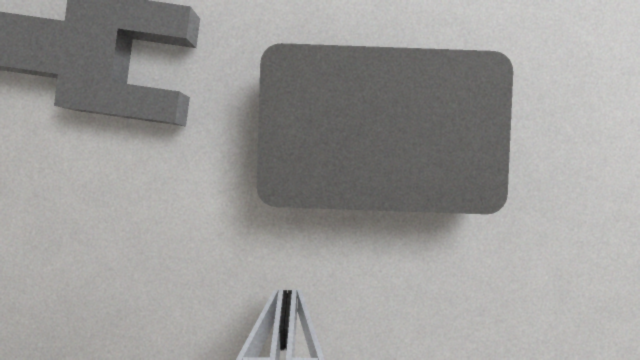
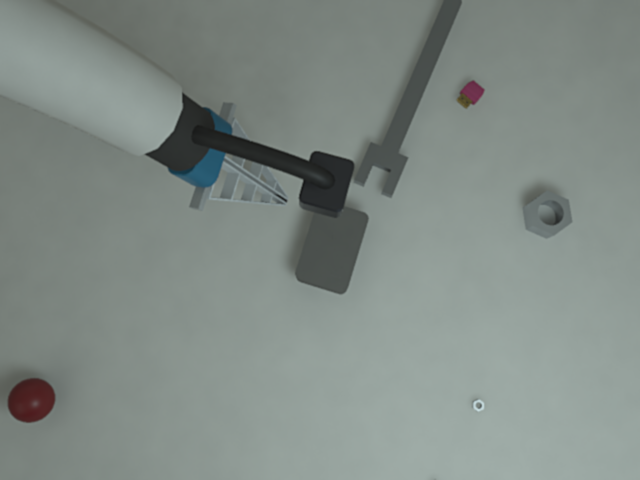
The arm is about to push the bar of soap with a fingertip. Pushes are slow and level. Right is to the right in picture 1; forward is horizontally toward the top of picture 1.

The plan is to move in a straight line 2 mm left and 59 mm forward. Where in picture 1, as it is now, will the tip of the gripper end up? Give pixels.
(283, 129)

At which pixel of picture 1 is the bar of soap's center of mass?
(378, 133)

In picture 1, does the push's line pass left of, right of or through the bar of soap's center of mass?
Left of it

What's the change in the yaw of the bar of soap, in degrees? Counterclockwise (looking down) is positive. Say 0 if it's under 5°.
-28
